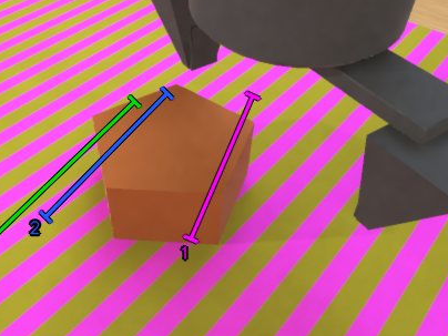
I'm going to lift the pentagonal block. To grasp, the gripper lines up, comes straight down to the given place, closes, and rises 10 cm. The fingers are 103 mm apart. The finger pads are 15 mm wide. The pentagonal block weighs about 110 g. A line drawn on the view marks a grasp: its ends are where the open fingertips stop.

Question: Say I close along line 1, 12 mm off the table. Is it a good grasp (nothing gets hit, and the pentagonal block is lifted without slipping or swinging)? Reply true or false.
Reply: true
